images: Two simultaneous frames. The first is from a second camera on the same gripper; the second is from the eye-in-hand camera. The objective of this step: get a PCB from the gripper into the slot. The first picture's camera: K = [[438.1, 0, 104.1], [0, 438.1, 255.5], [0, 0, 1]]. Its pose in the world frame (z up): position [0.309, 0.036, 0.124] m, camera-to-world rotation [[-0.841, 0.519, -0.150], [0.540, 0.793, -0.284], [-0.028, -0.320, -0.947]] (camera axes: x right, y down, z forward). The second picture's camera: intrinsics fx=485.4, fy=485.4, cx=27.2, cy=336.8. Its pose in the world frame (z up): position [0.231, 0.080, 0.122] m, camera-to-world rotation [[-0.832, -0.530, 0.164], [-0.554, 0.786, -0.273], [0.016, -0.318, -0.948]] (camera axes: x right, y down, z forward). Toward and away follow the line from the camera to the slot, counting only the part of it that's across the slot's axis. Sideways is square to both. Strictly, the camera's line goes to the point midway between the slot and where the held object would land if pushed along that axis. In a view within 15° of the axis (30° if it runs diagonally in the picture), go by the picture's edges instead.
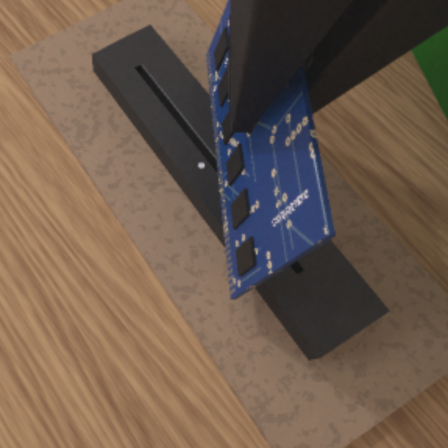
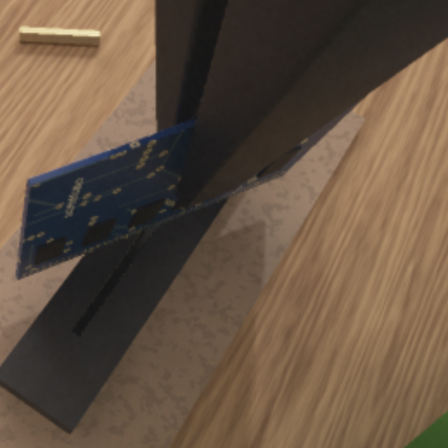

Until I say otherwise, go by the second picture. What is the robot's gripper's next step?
Tilt the PCB's tail end 5° to the left and 4° further from the camera, pivoting on its lower end. Roll it 31° anticlockwise, as seen from its tail end. Move the PCB 3.2 mm further from the camera. Then slide it straight in.
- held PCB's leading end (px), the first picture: (219, 165)
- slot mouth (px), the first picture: (212, 159)
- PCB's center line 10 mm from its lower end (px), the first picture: (229, 148)
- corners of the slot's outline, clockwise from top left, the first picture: (137, 70), (143, 67), (301, 266), (294, 270)
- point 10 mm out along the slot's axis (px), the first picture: (219, 142)
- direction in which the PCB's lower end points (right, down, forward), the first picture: [-0.08, 0.33, 0.94]
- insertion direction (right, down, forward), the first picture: [0.03, 0.32, 0.95]
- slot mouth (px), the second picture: (158, 217)
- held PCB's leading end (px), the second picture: (154, 224)
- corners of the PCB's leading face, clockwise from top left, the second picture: (22, 273), (273, 174), (275, 179), (24, 278)
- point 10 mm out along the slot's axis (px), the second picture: (168, 197)
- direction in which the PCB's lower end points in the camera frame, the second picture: [-0.07, 0.22, 0.97]
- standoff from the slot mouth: 0.5 mm
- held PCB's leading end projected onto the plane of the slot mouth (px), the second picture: (154, 225)
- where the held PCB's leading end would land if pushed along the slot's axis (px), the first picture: (218, 166)
